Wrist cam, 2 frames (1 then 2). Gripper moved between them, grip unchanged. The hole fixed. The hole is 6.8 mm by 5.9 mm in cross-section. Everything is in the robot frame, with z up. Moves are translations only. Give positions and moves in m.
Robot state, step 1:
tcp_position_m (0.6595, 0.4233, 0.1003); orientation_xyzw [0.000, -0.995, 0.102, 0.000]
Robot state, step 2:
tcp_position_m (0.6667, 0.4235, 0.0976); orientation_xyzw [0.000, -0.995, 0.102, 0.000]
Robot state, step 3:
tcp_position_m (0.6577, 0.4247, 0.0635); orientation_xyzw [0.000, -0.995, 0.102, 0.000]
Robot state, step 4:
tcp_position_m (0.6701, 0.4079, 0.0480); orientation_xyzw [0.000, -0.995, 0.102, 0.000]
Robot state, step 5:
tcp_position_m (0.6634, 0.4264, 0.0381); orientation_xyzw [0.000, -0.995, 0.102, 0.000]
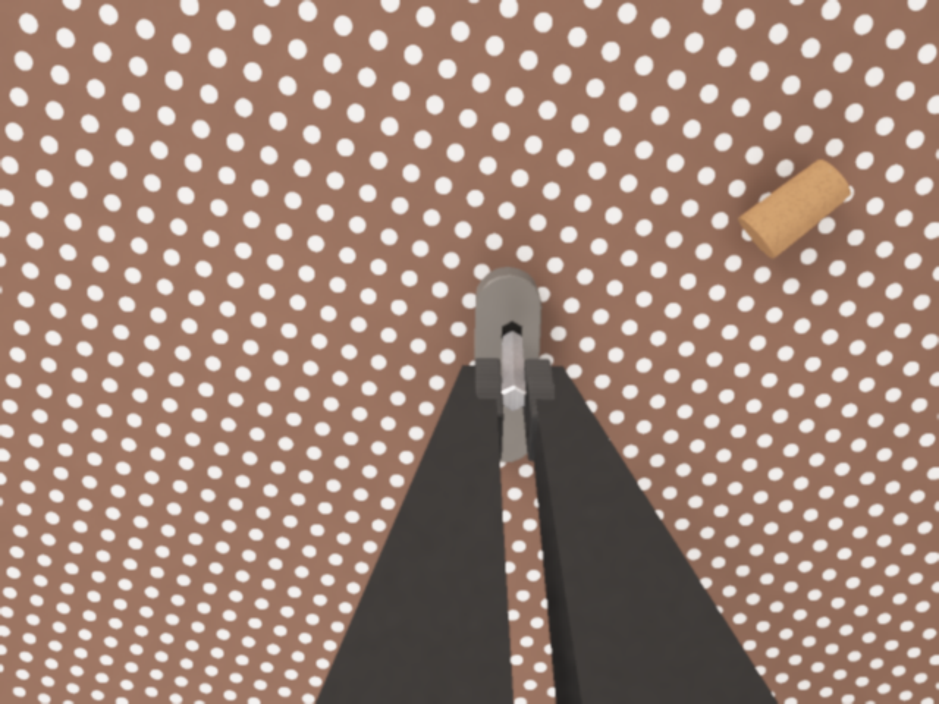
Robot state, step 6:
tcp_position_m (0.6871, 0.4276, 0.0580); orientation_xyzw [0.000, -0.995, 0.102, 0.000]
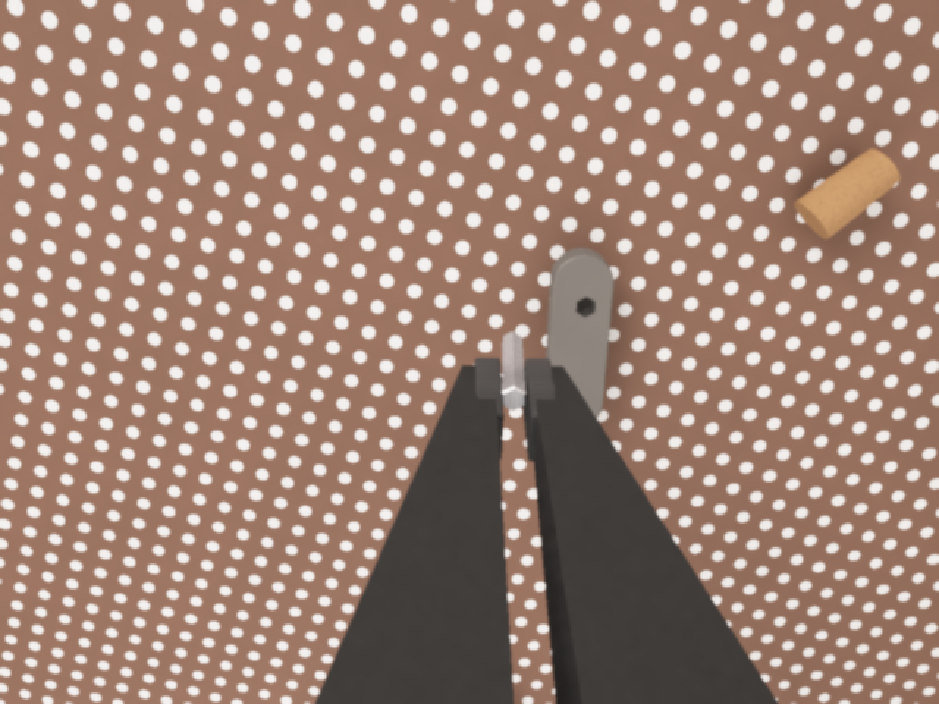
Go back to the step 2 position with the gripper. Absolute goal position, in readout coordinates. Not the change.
(0.6667, 0.4235, 0.0976)

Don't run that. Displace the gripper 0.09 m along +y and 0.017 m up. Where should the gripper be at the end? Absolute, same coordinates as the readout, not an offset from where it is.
(0.6871, 0.5176, 0.0750)
